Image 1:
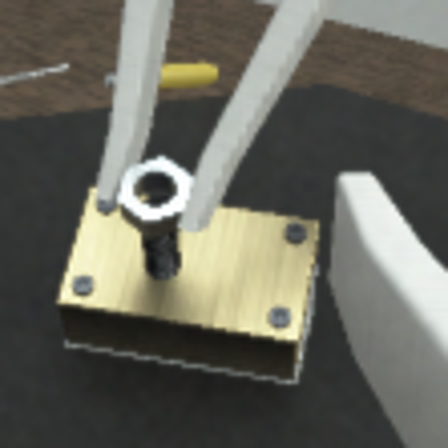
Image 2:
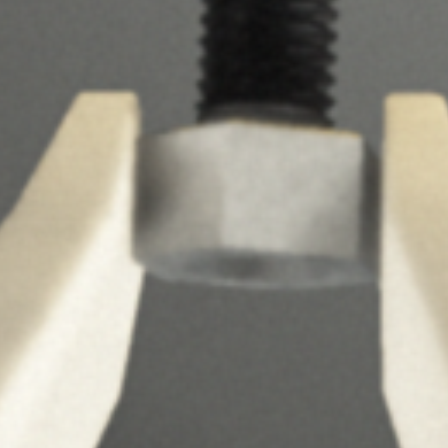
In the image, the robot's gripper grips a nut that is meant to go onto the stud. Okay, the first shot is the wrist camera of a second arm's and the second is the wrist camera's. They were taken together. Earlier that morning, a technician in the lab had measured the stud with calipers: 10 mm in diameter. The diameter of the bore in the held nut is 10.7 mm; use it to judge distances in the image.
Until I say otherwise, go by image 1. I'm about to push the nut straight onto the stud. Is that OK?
Yes. It's lined up and straight, so slide it straight on.
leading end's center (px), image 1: [157, 207]
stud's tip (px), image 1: [157, 210]
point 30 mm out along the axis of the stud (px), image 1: [151, 140]
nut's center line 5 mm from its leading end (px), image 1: [156, 196]
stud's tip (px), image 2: [264, 128]
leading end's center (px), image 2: [263, 149]
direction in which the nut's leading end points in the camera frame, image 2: [0.03, -0.97, 0.25]
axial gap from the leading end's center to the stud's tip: 1.5 mm
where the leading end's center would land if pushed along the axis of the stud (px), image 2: [264, 128]
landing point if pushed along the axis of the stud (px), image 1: [157, 211]
